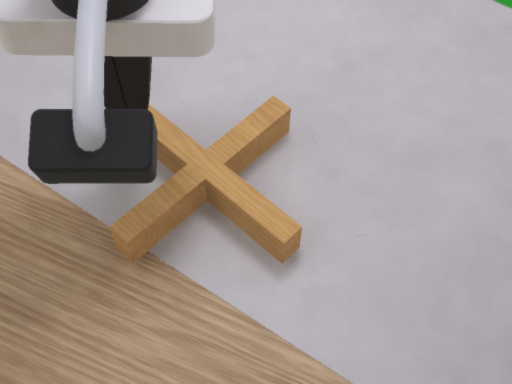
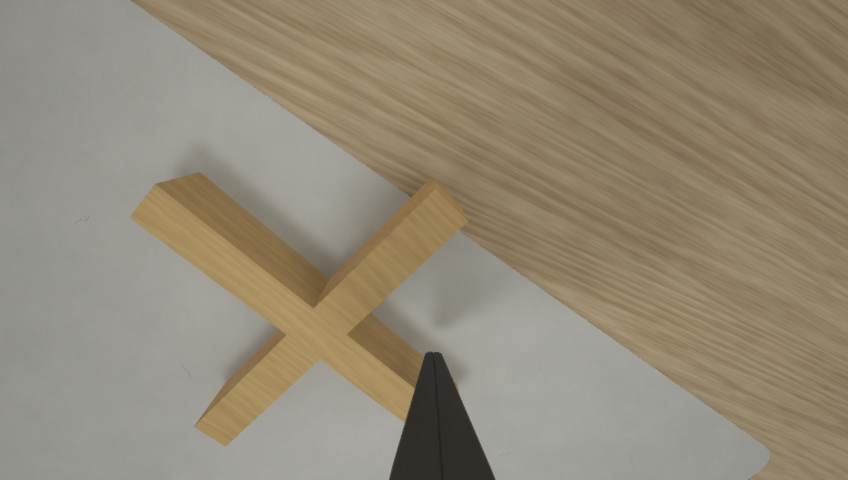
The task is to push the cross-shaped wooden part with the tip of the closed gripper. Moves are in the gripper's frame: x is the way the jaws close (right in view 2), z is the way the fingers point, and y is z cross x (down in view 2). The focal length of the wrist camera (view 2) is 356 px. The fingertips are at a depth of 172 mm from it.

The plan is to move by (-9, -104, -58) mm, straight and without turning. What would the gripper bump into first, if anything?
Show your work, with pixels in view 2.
Path of the gripper's tip: (433, 355) to (419, 139)
Height above the table: 17 mm to 75 mm
Nothing is in the way.
Answer: Nothing

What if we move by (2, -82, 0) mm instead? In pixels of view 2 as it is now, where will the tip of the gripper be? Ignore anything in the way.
(445, 186)
